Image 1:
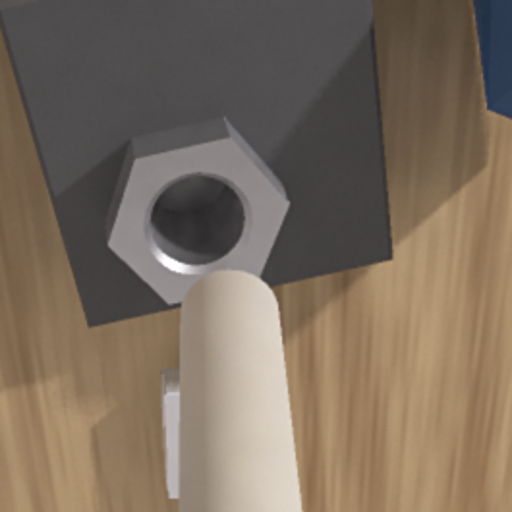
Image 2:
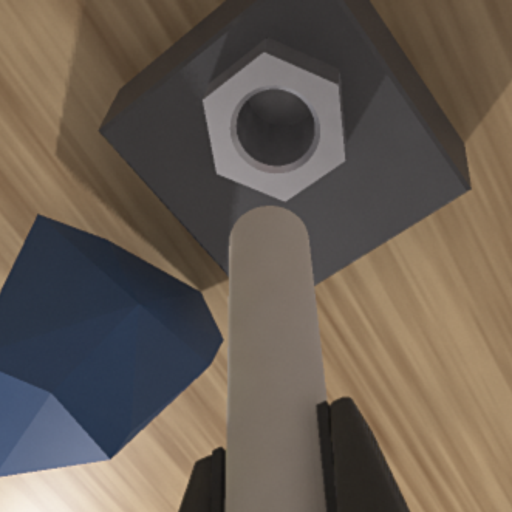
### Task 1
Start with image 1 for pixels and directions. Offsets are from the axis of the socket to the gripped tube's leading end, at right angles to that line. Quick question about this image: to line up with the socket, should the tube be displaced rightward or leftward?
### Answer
It should be displaced leftward.
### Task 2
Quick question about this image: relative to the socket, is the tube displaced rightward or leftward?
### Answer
It's displaced rightward.
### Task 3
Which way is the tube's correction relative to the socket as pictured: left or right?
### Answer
Left
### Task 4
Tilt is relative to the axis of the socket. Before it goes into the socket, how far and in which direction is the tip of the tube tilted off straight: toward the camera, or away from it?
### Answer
3° away from the camera
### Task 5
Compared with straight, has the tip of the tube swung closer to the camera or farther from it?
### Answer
farther
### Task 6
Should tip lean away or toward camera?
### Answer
toward
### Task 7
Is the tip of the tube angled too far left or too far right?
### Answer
Too far right
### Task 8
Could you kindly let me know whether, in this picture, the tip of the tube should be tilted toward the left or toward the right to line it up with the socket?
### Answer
The tip should be tilted toward the left.
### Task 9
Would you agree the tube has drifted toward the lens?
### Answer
Yes
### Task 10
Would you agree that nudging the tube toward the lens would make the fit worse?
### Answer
Yes
